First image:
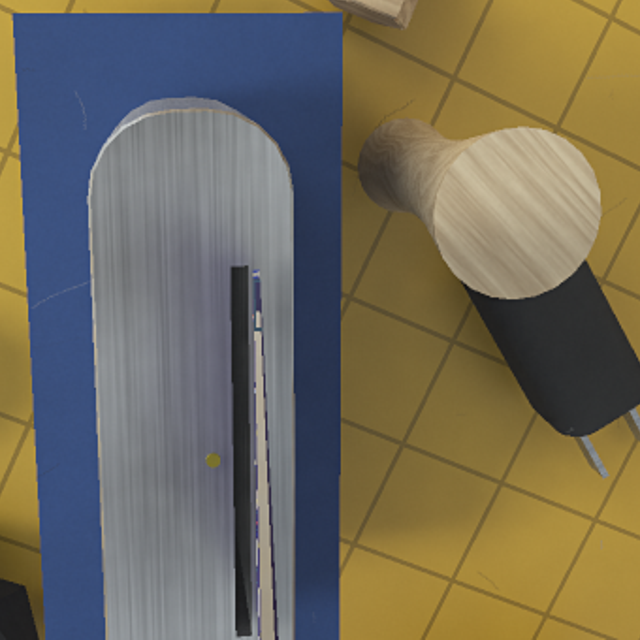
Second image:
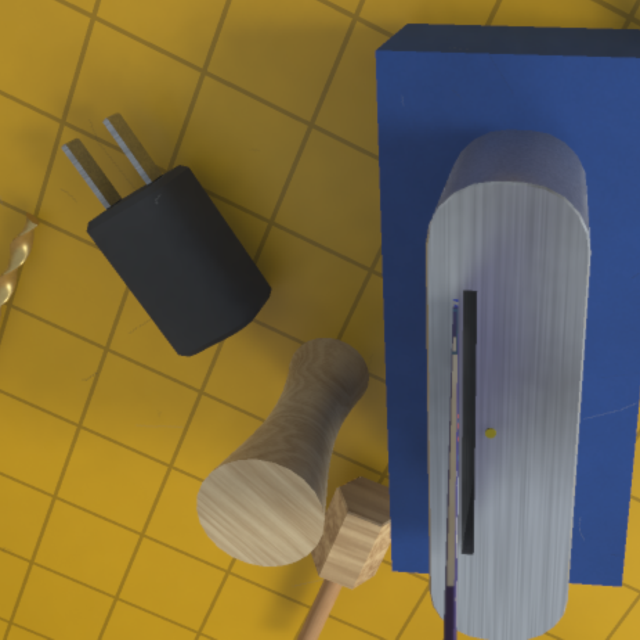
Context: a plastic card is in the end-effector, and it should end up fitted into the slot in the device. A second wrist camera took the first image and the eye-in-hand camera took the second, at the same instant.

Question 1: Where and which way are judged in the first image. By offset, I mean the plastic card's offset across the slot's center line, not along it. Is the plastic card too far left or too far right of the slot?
right

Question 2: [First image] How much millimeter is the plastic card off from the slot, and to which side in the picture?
2 mm to the right

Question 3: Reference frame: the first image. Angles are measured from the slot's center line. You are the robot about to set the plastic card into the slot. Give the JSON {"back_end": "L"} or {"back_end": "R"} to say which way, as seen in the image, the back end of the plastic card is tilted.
{"back_end": "L"}

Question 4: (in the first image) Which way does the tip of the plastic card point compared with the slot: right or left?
Right

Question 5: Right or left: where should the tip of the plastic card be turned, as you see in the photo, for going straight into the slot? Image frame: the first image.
left
